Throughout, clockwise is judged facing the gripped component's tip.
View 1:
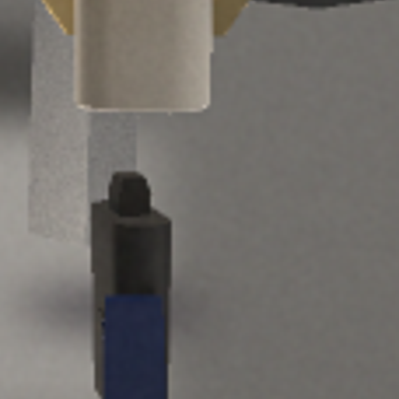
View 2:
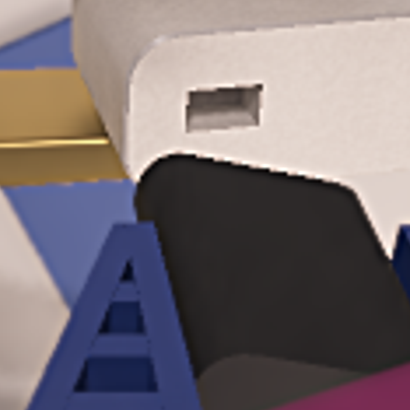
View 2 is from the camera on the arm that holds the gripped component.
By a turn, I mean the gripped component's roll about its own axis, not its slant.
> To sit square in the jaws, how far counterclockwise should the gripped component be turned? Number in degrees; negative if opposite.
-11
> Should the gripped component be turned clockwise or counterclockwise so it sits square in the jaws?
Clockwise
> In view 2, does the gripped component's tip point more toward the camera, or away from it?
Away
